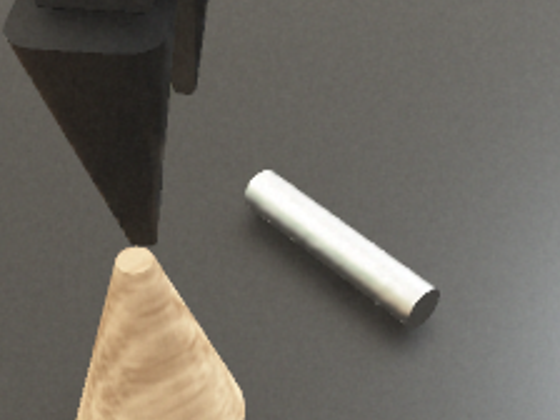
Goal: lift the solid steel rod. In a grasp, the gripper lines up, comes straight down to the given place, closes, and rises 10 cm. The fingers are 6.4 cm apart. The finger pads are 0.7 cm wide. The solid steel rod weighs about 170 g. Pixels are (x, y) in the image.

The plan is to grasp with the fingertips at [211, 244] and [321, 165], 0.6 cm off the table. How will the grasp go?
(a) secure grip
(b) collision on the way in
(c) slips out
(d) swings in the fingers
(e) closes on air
a
